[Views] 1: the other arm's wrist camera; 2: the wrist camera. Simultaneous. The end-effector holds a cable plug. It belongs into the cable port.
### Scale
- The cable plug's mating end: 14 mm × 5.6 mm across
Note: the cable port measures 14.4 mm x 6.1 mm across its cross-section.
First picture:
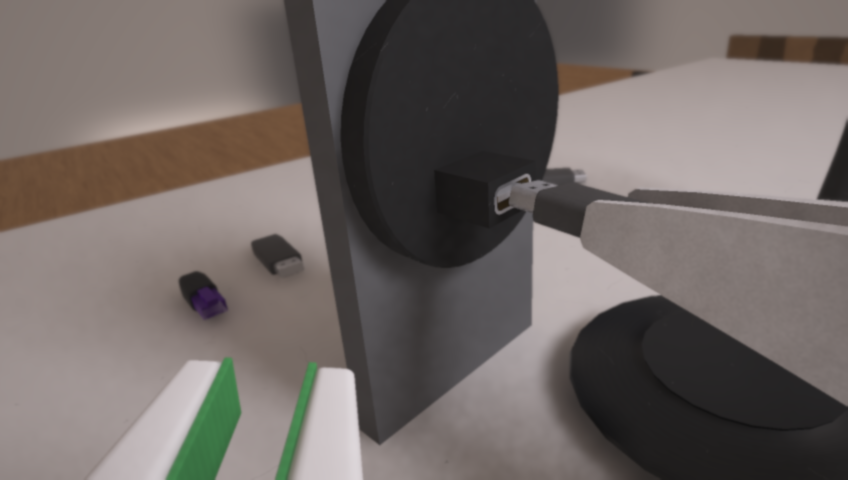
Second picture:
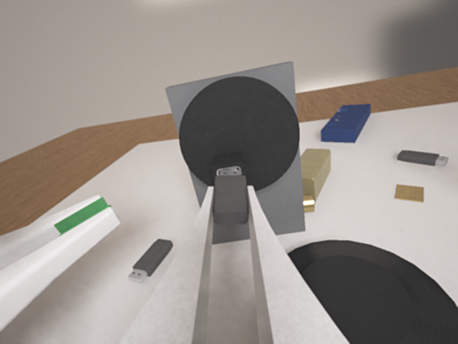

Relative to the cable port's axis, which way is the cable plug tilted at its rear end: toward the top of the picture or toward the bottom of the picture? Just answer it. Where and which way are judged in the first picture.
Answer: Down

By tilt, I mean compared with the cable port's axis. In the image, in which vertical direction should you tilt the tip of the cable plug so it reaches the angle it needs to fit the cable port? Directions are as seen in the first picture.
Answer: Down

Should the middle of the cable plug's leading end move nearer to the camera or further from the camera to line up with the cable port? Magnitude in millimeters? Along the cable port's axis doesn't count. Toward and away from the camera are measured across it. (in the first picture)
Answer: 0.7 mm nearer

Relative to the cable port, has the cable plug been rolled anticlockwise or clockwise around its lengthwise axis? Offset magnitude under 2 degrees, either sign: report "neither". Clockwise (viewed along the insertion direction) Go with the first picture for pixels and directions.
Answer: Clockwise

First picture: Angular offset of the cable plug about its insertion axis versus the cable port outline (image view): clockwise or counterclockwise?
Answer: clockwise

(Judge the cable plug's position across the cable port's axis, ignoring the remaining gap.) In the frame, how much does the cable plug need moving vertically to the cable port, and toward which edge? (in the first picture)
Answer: 1.0 mm, toward the bottom edge

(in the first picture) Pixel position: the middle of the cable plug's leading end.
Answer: (524, 192)

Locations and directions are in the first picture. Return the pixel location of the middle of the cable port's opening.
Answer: (513, 193)

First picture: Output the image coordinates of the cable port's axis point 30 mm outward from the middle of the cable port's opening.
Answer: (620, 219)

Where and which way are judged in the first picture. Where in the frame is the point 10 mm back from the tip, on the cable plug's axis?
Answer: (557, 202)

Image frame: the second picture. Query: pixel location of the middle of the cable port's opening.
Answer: (229, 172)

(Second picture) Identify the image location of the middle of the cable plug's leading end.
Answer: (230, 173)

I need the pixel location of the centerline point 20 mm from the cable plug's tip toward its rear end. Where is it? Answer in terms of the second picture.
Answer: (230, 190)

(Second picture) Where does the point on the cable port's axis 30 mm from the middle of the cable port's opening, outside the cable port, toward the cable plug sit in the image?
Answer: (228, 196)

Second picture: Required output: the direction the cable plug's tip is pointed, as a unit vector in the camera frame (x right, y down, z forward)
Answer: [0.00, -0.49, 0.87]

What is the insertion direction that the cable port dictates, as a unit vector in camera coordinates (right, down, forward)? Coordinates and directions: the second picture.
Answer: [0.01, -0.44, 0.90]

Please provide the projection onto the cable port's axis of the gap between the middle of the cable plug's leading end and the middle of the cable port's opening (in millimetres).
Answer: 2.9

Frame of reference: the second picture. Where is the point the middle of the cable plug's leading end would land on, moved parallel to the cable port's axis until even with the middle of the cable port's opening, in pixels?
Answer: (230, 171)

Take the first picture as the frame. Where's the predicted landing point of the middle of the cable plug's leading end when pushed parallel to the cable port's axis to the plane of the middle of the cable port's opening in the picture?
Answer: (515, 190)
